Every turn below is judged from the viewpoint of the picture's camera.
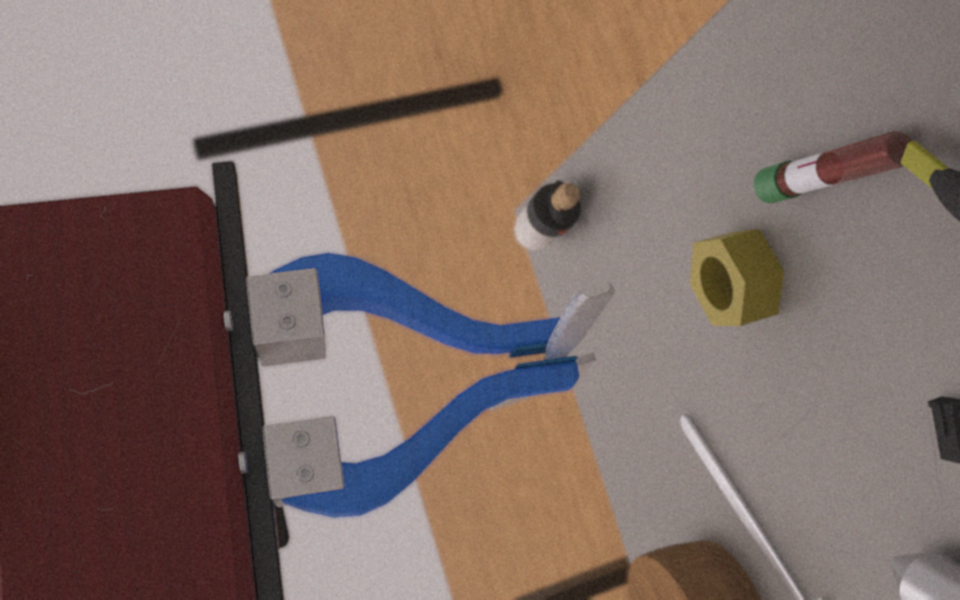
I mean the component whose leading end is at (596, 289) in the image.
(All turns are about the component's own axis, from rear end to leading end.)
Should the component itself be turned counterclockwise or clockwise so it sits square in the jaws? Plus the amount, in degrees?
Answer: clockwise, 10°
